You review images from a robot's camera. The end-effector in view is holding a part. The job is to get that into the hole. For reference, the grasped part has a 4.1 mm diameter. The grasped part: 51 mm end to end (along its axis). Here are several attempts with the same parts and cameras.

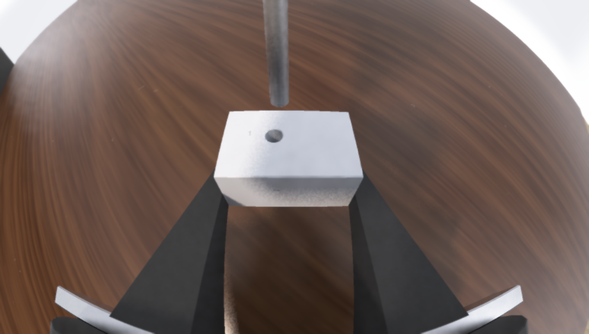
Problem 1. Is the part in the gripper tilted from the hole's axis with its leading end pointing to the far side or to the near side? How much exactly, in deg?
near side, 3 deg
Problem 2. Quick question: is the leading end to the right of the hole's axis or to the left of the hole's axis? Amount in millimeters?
right, 1.7 mm
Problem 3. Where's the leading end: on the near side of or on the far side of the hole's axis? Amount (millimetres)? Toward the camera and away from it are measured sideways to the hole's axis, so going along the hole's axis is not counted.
far side, 1.1 mm
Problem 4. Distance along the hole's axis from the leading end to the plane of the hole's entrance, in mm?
9.7 mm

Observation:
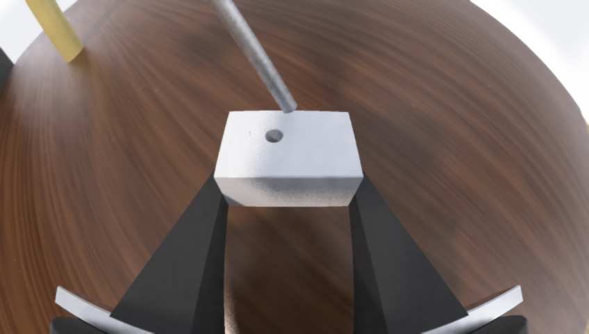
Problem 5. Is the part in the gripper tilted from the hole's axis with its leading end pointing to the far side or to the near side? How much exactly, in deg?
near side, 5 deg
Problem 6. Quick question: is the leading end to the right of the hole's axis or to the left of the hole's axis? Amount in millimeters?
right, 4.4 mm
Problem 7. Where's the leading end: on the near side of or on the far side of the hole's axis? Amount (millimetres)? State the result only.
far side, 5.9 mm
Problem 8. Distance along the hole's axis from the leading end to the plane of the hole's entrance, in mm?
3.6 mm

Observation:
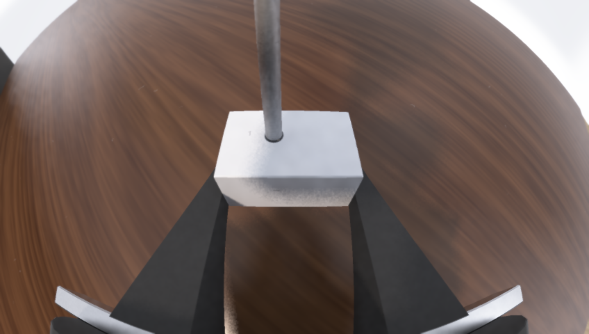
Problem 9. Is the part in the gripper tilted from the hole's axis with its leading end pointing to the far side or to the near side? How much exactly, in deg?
0 deg
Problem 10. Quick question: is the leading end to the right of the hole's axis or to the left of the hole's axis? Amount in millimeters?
0.0 mm
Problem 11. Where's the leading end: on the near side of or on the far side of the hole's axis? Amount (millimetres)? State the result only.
0.0 mm
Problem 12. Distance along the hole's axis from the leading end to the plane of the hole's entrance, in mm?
0.2 mm

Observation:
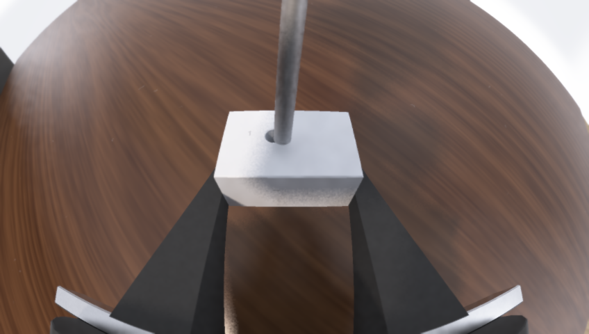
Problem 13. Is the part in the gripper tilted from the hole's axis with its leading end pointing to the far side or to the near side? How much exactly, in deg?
near side, 7 deg
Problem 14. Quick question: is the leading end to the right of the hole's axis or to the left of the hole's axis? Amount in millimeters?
right, 1.9 mm
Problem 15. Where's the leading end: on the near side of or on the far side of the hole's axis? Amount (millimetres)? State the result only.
near side, 3.5 mm
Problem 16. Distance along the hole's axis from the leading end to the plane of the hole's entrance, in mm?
2.0 mm

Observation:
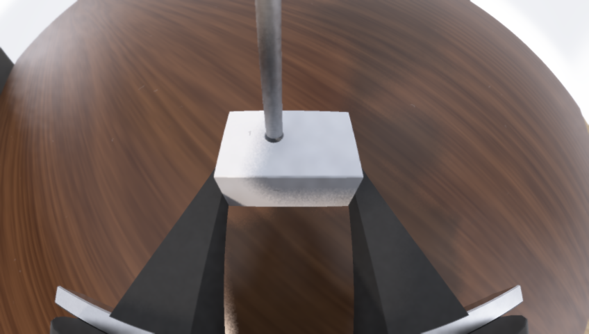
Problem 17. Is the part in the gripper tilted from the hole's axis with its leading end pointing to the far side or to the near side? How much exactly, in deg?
0 deg
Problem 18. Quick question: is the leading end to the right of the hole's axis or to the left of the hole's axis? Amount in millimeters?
right, 0.1 mm
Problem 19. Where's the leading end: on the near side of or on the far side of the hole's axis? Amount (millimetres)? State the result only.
0.0 mm
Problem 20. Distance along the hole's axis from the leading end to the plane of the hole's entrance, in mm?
0.8 mm

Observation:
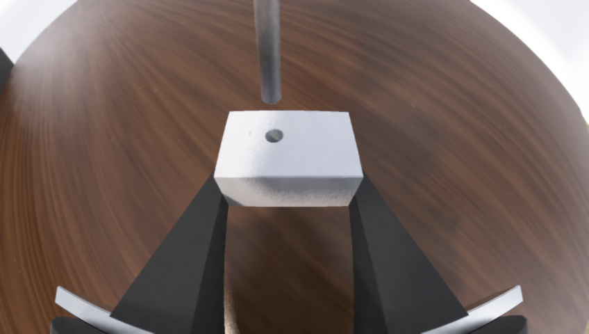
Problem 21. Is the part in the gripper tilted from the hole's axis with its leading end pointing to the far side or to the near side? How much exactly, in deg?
0 deg
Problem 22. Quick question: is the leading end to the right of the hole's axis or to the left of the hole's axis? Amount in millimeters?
0.0 mm
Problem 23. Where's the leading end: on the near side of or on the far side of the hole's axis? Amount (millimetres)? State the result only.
far side, 0.1 mm
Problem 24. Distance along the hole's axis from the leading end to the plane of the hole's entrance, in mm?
11.6 mm
